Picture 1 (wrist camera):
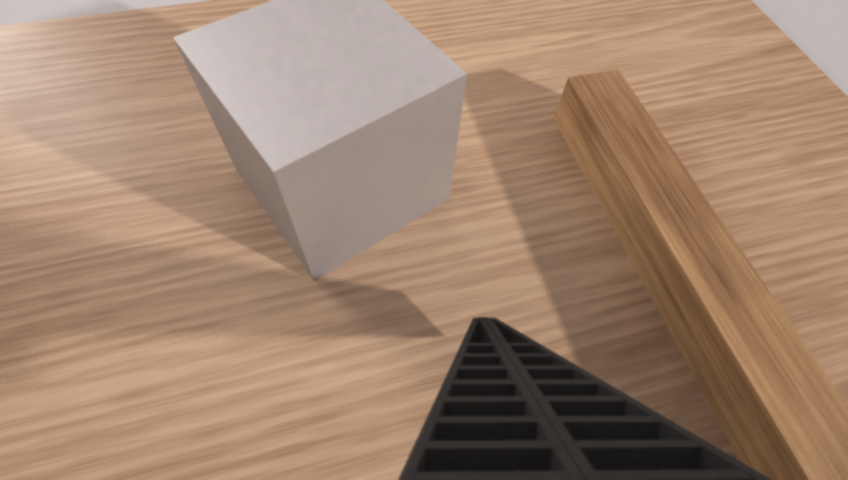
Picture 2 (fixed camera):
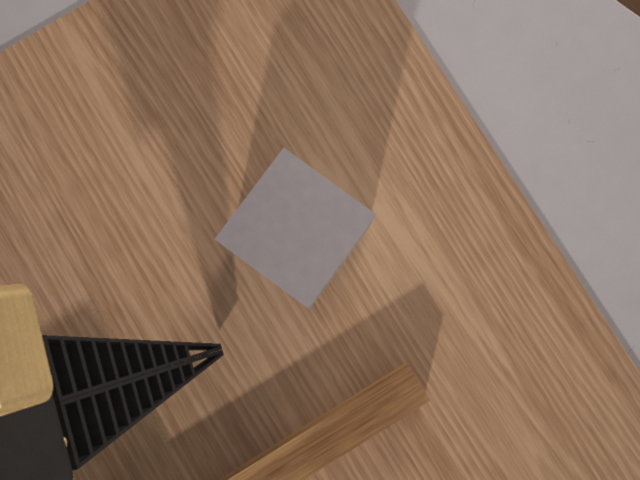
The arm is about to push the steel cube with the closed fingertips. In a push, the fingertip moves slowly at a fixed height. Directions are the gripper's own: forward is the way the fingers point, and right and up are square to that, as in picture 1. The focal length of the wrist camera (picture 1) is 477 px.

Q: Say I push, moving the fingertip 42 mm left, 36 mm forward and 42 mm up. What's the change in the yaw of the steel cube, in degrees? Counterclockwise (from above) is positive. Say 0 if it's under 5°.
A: 0
